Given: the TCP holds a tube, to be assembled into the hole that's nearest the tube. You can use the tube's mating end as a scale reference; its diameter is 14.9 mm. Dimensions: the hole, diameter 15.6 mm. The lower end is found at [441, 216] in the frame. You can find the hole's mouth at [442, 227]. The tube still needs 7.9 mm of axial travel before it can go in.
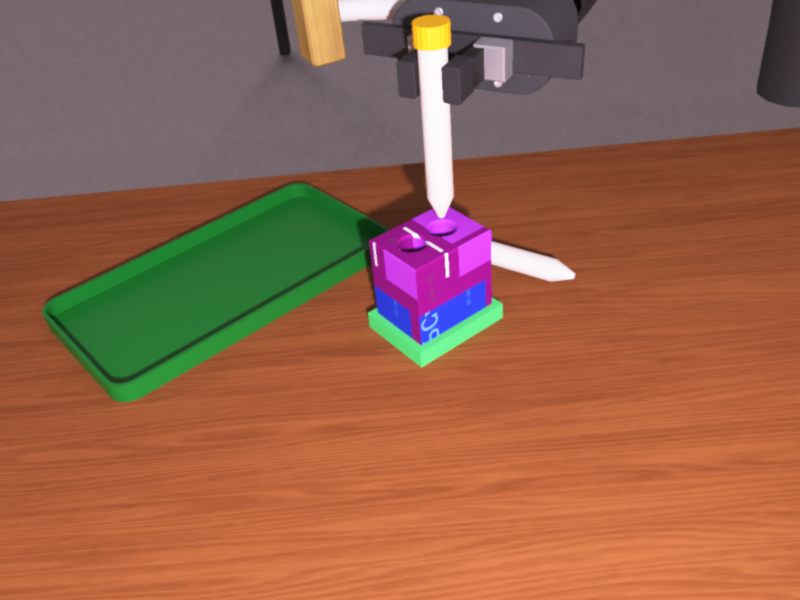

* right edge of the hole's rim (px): [455, 226]
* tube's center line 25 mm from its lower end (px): [439, 177]
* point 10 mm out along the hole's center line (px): [441, 213]
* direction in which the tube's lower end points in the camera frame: [0.08, 0.78, 0.62]
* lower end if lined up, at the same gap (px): [441, 216]
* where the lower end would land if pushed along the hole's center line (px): [442, 227]
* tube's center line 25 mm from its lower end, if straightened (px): [439, 177]
